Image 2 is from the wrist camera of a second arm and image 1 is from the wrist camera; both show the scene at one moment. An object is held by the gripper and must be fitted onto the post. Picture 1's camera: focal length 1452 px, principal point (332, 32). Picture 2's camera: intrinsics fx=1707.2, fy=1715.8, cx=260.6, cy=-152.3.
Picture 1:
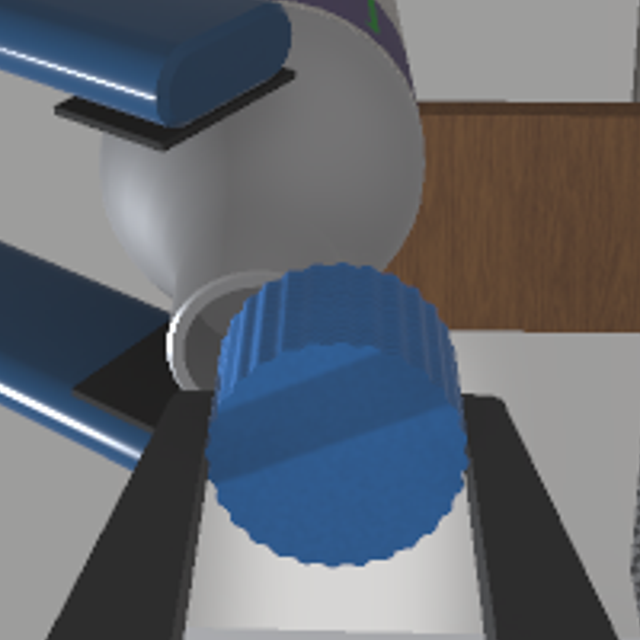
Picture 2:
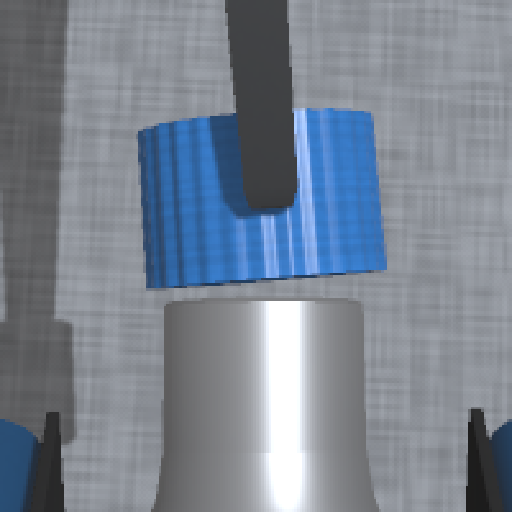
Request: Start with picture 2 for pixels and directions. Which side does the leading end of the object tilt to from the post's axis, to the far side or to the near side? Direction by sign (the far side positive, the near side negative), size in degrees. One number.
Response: 2.7
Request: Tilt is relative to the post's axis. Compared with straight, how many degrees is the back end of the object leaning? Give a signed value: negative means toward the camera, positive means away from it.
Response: -2.7°
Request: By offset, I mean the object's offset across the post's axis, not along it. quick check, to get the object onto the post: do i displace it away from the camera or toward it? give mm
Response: toward the camera, 7 mm
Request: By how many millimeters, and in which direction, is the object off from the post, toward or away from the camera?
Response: 7 mm away from the camera
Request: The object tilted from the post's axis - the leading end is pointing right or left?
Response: Right
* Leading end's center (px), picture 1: (337, 368)
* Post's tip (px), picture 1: (258, 351)
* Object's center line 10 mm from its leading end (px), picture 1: (337, 430)
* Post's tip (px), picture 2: (263, 302)
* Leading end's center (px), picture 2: (266, 279)
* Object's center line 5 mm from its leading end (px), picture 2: (262, 223)
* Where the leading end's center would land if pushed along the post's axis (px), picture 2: (267, 306)
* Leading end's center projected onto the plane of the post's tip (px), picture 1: (337, 354)
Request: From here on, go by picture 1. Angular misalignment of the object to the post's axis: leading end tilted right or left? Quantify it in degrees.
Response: Right, 2.5°
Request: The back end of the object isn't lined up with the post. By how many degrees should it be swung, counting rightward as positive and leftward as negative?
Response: +2.5°
